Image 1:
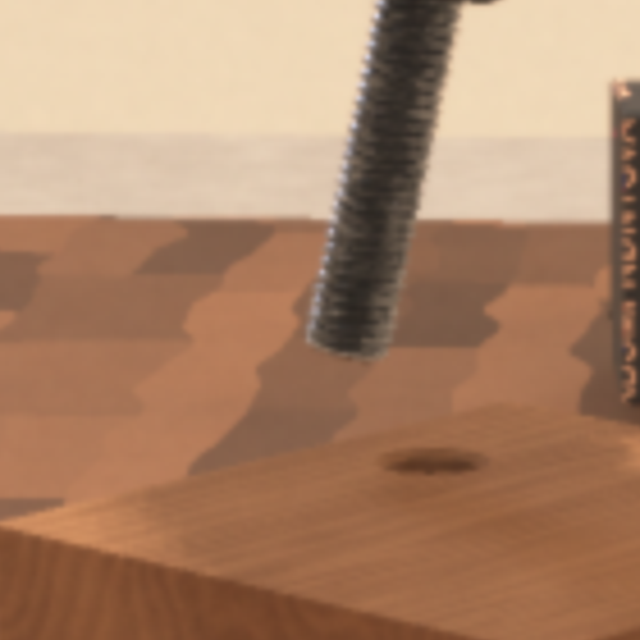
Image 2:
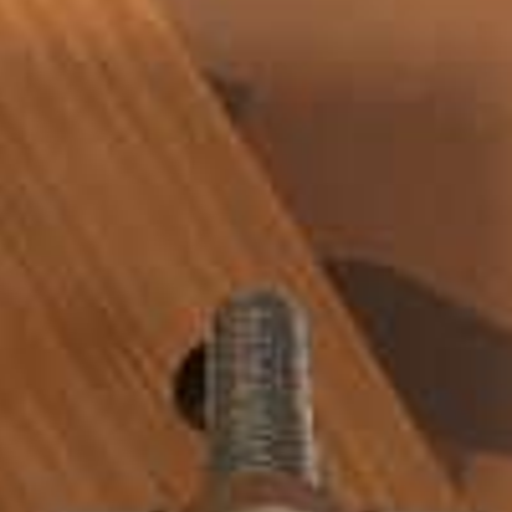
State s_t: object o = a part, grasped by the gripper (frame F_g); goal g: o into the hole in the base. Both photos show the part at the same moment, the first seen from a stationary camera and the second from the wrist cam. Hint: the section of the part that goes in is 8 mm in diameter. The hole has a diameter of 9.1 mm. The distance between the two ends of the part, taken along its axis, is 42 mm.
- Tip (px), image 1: (346, 347)
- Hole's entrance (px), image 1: (431, 460)
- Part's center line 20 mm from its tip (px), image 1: (390, 139)
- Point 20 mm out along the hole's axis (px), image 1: (429, 246)
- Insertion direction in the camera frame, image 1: [-0.01, 0.96, 0.26]
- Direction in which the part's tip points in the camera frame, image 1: [-0.23, 0.90, 0.36]
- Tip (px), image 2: (257, 331)
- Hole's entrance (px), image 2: (227, 390)
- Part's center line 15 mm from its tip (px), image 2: (259, 412)
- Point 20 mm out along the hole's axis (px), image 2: (273, 457)
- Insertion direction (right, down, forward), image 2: [-0.18, -0.25, 0.95]
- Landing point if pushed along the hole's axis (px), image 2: (231, 300)
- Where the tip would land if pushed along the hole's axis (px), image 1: (348, 465)
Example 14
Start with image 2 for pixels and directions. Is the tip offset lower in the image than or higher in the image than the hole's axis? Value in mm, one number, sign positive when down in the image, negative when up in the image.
-7.8
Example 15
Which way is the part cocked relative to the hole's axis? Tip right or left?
Right
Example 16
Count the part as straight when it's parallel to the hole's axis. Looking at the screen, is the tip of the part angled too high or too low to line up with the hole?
Too high
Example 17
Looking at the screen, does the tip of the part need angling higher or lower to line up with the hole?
Lower
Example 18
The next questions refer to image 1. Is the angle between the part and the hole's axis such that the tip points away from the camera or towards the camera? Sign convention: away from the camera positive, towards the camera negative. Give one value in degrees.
+7
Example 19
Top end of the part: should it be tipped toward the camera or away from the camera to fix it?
away
